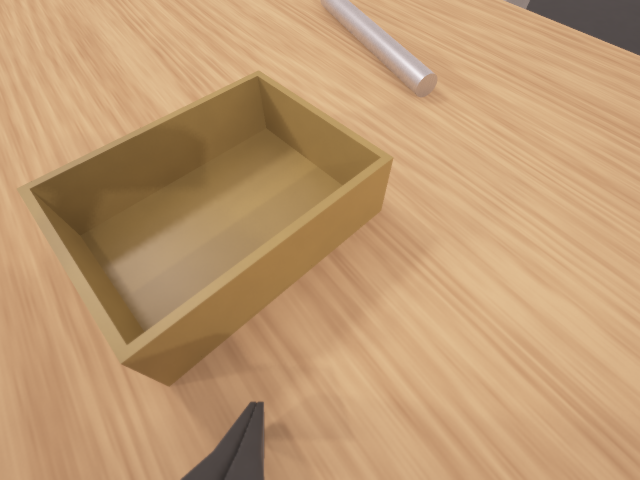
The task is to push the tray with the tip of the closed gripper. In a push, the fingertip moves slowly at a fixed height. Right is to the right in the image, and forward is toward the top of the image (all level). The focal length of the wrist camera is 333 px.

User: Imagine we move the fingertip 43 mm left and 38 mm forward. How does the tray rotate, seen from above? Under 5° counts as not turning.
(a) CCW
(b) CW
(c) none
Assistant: b

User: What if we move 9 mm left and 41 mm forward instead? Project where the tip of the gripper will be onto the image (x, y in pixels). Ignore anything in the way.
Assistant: (246, 313)

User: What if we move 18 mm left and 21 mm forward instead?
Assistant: (217, 360)

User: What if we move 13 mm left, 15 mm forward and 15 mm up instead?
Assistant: (220, 368)

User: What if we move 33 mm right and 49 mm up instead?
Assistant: (361, 400)

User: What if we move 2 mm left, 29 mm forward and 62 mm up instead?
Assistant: (221, 270)
